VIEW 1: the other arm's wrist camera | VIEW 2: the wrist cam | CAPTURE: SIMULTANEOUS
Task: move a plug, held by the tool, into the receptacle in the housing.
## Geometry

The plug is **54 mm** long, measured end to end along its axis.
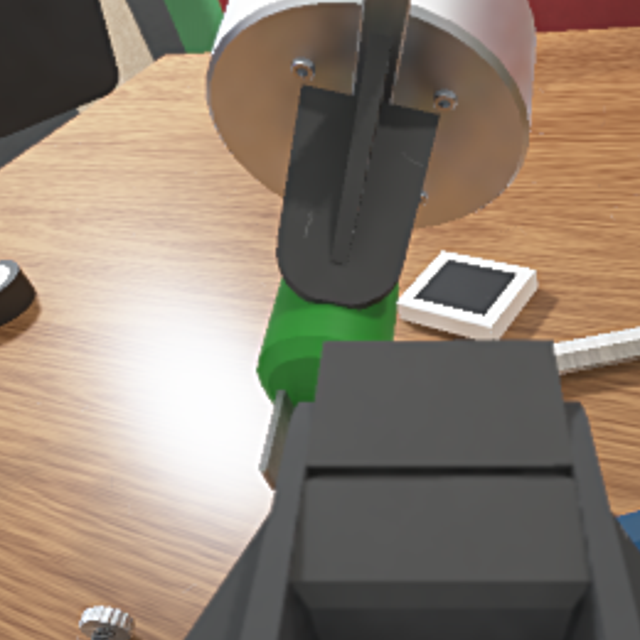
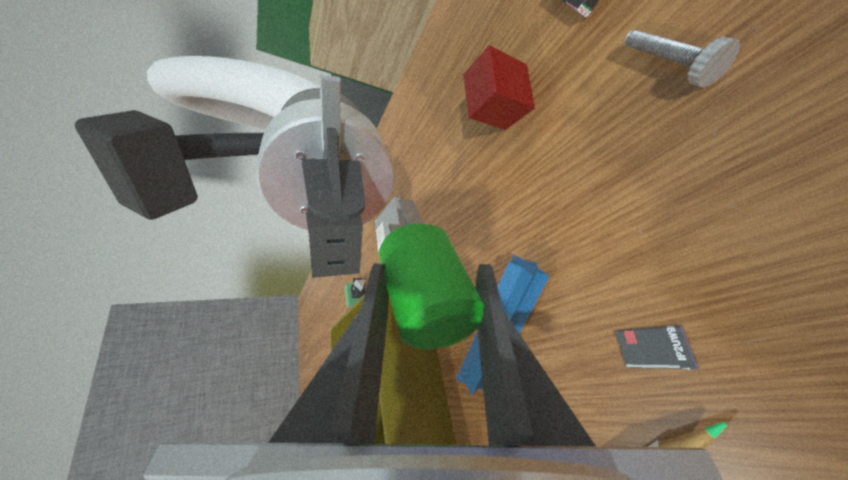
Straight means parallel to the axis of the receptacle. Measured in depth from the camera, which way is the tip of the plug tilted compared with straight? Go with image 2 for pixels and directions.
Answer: Toward the camera
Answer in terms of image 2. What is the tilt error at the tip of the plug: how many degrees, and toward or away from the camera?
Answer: 2.5° toward the camera
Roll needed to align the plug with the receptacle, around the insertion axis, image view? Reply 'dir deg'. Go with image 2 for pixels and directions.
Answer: ccw 10.5
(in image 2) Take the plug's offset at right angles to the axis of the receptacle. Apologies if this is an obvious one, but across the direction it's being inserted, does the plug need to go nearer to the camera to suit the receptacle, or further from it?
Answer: further
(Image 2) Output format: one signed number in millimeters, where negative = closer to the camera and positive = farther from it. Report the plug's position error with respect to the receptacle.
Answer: -15.5
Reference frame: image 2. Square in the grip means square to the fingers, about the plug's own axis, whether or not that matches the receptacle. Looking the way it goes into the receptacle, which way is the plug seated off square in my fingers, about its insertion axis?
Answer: Clockwise
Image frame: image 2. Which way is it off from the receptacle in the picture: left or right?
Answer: Right
